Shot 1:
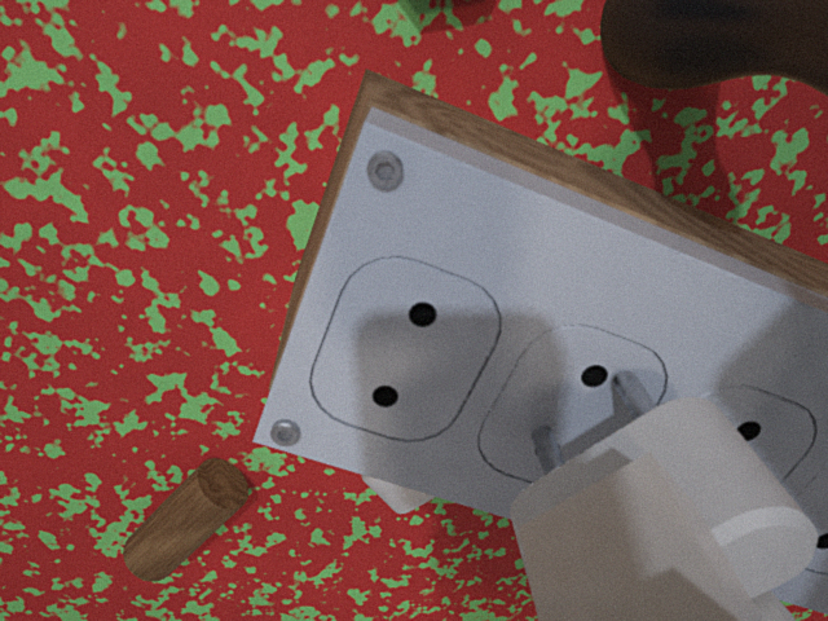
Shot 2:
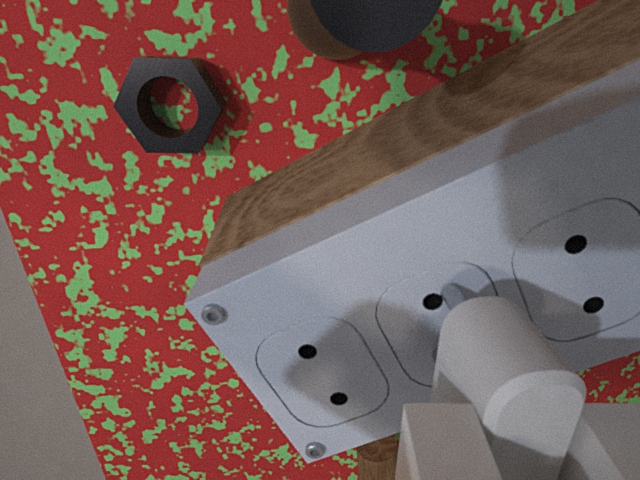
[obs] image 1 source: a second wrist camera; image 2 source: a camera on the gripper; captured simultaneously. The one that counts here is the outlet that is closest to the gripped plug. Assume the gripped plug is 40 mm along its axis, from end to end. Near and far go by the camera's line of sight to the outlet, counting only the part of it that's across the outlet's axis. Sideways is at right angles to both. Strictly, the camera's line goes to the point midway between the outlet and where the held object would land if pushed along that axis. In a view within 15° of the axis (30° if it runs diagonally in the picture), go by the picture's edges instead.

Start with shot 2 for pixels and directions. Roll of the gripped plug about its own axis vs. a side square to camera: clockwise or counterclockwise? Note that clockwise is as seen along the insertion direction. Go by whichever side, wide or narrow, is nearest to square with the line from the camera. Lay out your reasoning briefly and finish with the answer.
Across its leading end, its midline runs from (435, 323) to (451, 322)
Square to the camera, that would run from (436, 326) to (450, 318)
So it's rolled about 31° clockwise
Final answer: clockwise
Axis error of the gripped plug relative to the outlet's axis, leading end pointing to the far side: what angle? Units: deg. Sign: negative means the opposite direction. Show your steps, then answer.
Leading end at (443, 322)
30 mm back along its center line: (498, 417)
If it were straight, that would be at (481, 418)
The difference has a component of 5.2 px to the far side
At about 3.69 px/mm, that's 5.2 / 3.69 = 1.4 mm
Its rear end leans asin(1.4 / 30) = 3° that way, so its leading end points to the near side
Final answer: -3
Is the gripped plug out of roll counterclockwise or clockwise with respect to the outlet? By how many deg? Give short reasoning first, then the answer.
Across its leading end, its midline runs from (435, 323) to (451, 322)
Matched to the outlet, that would run from (435, 326) to (451, 319)
So it's rolled about 27° clockwise
Final answer: 27° clockwise
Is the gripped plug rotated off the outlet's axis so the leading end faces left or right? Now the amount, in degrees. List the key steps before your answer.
Leading end at (443, 322)
30 mm back along its center line: (498, 417)
If it were straight, that would be at (481, 418)
The difference has a component of 16.4 px right
At about 5.36 px/mm, that's 16.4 / 5.36 = 3.1 mm
Its rear end leans asin(3.1 / 30) = 6° that way, so its leading end points left
Final answer: 6° left
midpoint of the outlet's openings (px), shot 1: (570, 414)
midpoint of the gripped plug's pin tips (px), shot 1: (581, 405)
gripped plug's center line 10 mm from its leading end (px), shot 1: (599, 442)
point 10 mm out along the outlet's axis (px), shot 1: (584, 447)
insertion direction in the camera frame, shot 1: [-0.01, -0.44, 0.90]
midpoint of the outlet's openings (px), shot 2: (445, 329)
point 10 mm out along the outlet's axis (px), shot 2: (456, 355)
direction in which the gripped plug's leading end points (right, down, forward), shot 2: [-0.10, -0.44, 0.89]
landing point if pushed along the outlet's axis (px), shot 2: (442, 319)
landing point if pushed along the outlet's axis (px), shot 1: (579, 401)
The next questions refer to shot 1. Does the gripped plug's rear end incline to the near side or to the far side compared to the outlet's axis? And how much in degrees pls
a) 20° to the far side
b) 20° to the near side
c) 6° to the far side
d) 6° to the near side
c
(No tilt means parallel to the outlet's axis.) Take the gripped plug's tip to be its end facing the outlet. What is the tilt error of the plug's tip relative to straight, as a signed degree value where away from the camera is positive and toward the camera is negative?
-6°
